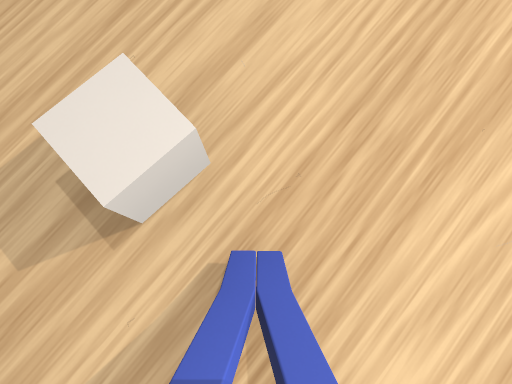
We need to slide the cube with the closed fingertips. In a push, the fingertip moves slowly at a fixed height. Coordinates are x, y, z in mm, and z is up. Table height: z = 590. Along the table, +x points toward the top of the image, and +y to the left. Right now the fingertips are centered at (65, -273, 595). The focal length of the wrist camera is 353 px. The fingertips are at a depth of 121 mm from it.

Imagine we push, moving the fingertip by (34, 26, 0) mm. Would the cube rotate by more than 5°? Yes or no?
Yes
